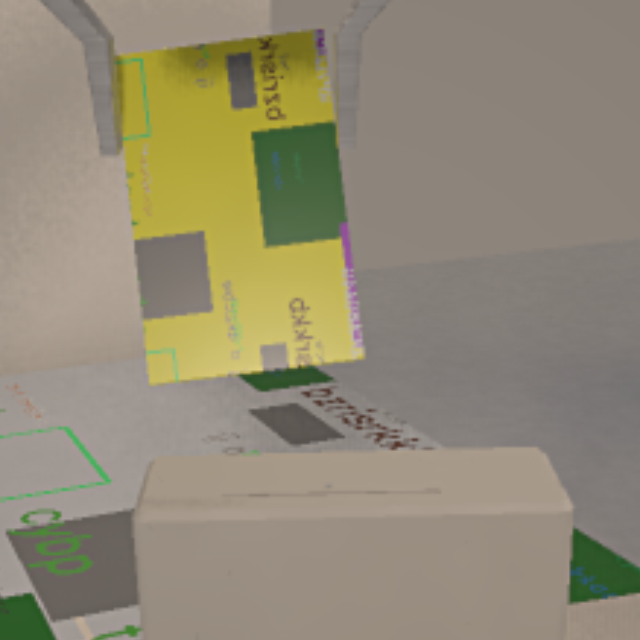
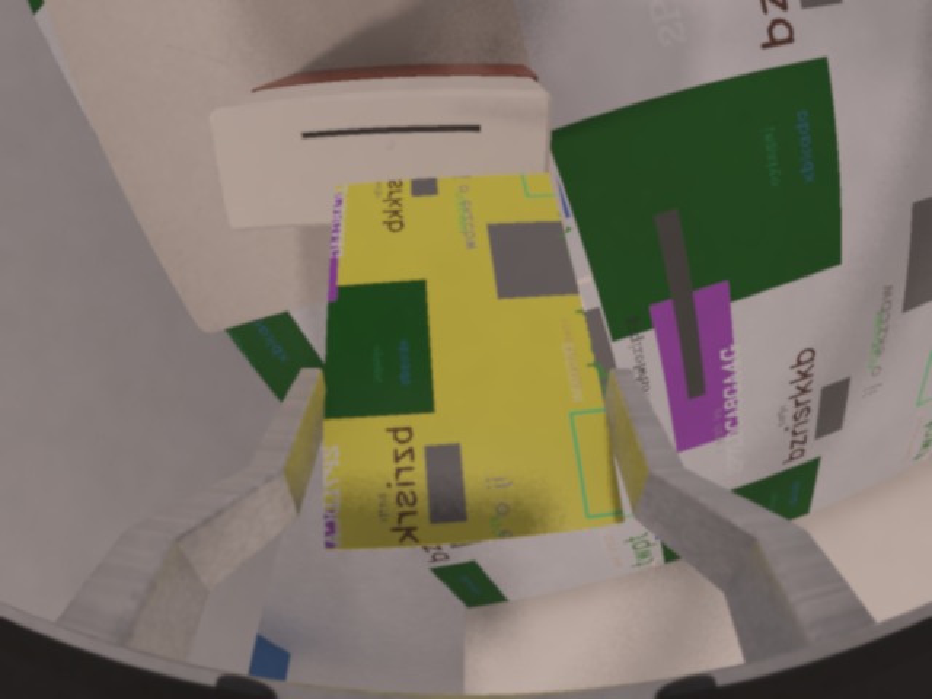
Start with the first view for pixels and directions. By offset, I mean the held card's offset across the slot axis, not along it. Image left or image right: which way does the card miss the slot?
Image left
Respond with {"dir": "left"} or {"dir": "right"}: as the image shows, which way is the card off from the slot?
{"dir": "left"}
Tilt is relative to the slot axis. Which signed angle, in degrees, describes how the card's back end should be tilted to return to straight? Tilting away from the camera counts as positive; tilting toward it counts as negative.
-27°
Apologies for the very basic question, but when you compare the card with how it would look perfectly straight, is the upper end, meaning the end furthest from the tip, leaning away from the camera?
Yes
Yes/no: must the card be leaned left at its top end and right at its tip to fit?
no
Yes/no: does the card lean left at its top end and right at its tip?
yes
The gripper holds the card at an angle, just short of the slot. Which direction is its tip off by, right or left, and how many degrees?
Right, 5 degrees
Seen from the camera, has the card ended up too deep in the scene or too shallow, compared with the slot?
Too deep
